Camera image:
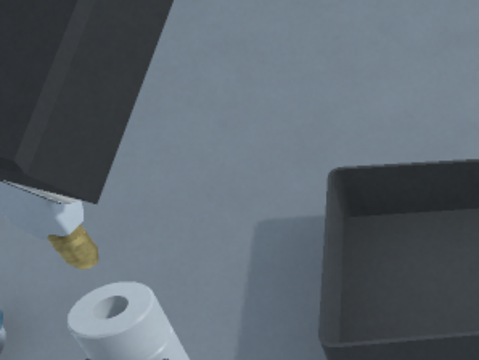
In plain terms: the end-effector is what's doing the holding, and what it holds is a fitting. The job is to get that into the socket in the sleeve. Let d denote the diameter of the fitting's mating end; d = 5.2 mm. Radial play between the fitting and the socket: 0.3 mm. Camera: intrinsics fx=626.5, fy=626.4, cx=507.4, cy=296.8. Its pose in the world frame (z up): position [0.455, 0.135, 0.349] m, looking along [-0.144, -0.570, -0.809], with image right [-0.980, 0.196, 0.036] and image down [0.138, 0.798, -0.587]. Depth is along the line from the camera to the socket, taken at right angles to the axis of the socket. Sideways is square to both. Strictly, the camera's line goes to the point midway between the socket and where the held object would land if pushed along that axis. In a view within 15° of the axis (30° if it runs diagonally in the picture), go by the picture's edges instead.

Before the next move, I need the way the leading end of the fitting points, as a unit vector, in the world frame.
[-0.17, 0.28, -0.95]

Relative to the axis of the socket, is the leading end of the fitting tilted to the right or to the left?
right

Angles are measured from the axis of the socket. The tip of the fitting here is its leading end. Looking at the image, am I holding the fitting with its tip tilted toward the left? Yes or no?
No

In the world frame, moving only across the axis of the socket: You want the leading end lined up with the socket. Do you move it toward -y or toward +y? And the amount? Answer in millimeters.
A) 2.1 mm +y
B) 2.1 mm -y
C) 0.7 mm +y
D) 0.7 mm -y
A

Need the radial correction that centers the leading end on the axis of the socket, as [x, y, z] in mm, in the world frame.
[-0.4, 2.1, 0.4]

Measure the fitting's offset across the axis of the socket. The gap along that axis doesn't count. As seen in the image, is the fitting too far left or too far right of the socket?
Too far right

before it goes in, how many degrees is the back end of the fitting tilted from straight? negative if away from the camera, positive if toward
-10°

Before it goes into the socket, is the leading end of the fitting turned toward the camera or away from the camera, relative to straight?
toward

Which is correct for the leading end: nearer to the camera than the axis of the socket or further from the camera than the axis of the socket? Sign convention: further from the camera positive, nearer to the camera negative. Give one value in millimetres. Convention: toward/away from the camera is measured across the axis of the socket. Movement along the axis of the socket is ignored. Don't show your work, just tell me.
2.1
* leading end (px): [89, 263]
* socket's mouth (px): [110, 307]
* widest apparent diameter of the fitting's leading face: 22 px
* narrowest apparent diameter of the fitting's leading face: 8 px
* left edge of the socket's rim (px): [92, 315]
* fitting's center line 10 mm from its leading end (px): [50, 214]

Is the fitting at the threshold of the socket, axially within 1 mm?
no
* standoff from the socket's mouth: 8.3 mm
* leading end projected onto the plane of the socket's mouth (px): [110, 299]
